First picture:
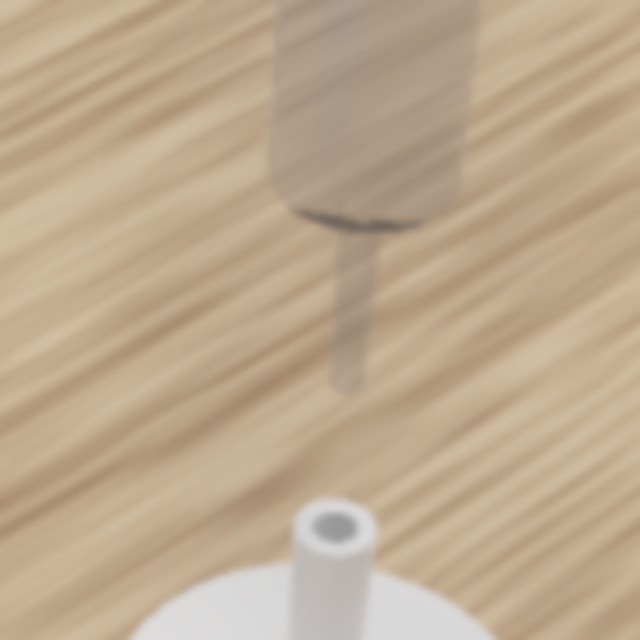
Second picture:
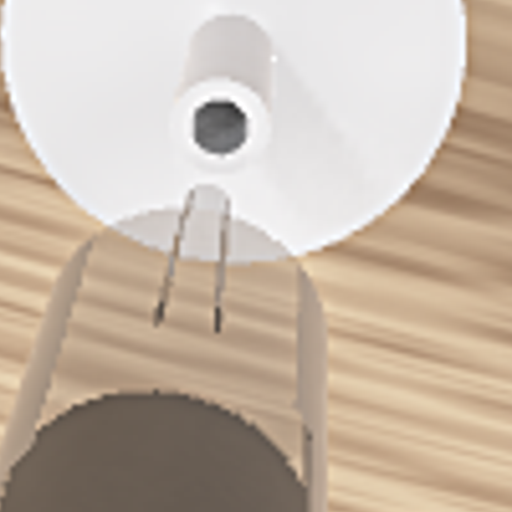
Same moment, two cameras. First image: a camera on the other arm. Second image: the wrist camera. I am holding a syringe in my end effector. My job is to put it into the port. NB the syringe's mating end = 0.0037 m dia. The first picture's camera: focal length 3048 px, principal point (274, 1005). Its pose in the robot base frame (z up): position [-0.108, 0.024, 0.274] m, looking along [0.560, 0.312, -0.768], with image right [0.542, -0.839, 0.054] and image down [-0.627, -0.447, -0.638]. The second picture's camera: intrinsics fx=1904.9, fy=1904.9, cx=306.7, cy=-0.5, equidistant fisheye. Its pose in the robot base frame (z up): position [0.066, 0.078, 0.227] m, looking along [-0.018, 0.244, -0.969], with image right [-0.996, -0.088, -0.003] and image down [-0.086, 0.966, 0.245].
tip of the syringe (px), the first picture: (347, 383)
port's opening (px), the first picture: (335, 527)
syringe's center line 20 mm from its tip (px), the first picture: (364, 178)
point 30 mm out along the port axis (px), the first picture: (361, 240)
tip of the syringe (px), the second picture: (207, 205)
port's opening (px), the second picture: (220, 127)
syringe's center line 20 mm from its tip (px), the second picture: (185, 338)
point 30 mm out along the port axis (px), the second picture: (195, 291)
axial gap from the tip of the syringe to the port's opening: 15.5 mm
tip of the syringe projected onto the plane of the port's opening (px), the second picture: (218, 129)
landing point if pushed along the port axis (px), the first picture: (334, 525)

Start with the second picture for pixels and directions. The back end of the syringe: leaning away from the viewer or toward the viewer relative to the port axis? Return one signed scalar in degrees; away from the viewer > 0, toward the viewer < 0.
1

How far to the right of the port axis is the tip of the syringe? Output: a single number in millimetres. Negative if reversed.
-0.1
